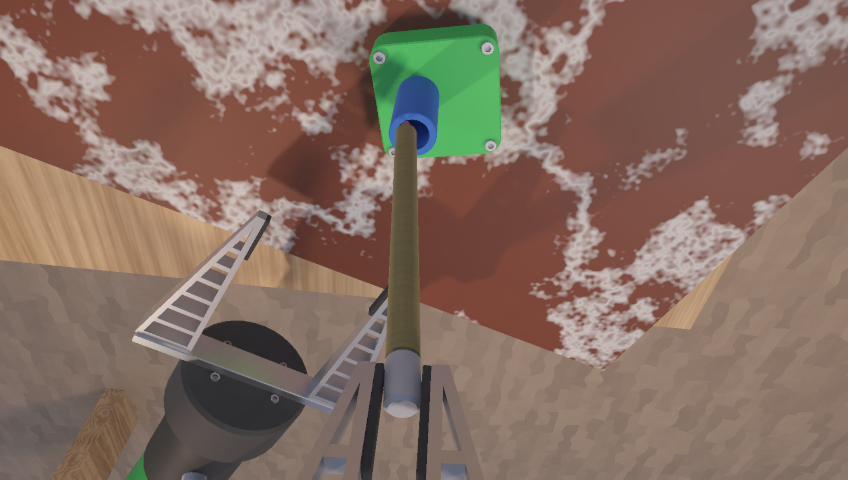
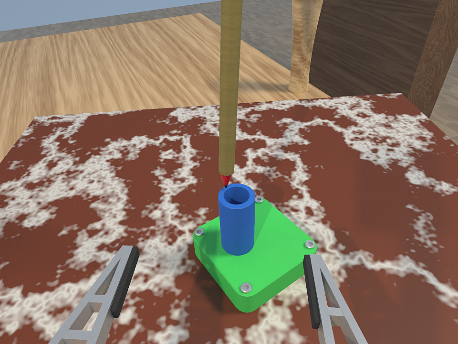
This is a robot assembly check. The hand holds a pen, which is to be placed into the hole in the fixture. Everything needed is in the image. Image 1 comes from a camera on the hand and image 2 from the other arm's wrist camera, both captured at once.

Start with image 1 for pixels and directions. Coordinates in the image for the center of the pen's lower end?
(406, 120)
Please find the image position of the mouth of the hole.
(412, 135)
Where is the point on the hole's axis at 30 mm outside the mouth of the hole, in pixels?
(407, 170)
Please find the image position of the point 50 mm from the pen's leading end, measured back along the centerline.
(405, 184)
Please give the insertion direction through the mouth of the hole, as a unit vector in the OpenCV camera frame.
[0.06, -0.61, 0.79]
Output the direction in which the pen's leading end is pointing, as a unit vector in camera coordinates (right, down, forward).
[-0.01, -0.62, 0.79]
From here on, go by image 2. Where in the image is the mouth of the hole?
(236, 195)
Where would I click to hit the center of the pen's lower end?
(225, 187)
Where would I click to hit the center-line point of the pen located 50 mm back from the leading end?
(228, 108)
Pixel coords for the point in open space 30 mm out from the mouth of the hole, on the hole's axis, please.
(235, 152)
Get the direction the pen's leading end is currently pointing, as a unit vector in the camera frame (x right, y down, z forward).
[-0.03, 0.79, 0.61]
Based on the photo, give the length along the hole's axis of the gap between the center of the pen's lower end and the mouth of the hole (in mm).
1.3 mm
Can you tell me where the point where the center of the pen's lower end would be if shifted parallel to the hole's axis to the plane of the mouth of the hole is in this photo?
(225, 189)
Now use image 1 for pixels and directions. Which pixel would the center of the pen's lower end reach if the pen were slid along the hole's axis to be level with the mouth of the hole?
(406, 119)
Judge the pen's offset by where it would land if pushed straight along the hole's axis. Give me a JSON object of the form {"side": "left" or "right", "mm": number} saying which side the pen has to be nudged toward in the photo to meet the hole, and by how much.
{"side": "right", "mm": 3.8}
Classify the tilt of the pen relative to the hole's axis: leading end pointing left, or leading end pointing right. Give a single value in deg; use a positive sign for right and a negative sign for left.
-4
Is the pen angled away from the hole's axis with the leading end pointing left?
yes
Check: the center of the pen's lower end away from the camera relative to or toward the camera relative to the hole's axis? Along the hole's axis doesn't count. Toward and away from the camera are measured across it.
toward
